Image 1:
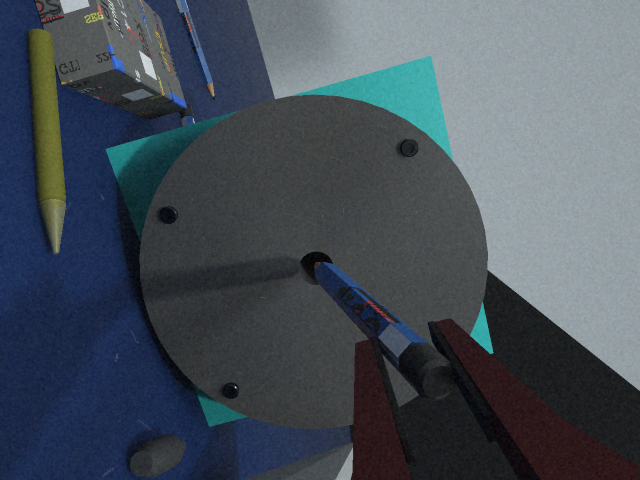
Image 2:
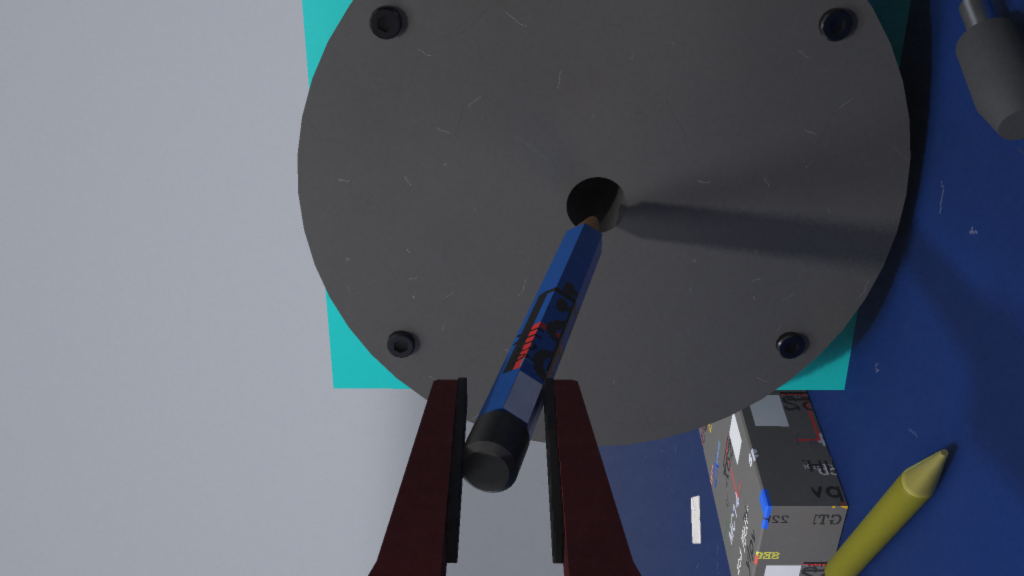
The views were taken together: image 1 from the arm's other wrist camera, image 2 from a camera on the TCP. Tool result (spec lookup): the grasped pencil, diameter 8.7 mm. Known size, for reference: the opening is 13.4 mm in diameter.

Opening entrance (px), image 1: (316, 268)
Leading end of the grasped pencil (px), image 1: (315, 263)
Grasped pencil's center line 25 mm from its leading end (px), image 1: (332, 279)
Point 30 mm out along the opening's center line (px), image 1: (317, 294)
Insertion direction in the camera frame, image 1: [-0.02, -0.23, 0.97]
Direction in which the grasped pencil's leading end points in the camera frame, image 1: [-0.24, -0.18, 0.95]
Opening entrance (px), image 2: (596, 205)
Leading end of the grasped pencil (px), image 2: (595, 215)
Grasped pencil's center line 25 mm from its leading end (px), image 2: (576, 259)
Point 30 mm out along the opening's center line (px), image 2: (608, 262)
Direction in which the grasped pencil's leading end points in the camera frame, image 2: [0.22, -0.42, 0.88]
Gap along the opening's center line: 0.2 mm
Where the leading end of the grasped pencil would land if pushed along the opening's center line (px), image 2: (595, 214)
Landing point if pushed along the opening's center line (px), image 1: (315, 262)
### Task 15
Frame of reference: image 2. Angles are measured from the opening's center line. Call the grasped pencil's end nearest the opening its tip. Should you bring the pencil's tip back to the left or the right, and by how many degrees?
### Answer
The left, 12.5°
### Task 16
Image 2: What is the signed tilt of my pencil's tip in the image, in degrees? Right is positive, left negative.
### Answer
12.5°
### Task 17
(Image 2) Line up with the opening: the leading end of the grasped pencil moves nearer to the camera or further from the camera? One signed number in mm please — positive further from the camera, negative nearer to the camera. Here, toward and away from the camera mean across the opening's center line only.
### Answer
-2.1
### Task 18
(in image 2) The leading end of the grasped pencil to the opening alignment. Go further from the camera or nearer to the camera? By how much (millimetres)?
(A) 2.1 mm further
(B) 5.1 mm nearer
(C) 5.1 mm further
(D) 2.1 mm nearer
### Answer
D
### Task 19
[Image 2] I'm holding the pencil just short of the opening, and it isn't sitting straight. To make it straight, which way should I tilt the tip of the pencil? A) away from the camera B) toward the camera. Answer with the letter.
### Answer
B
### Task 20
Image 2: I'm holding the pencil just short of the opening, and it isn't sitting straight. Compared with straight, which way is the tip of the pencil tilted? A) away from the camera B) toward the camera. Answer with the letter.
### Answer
A
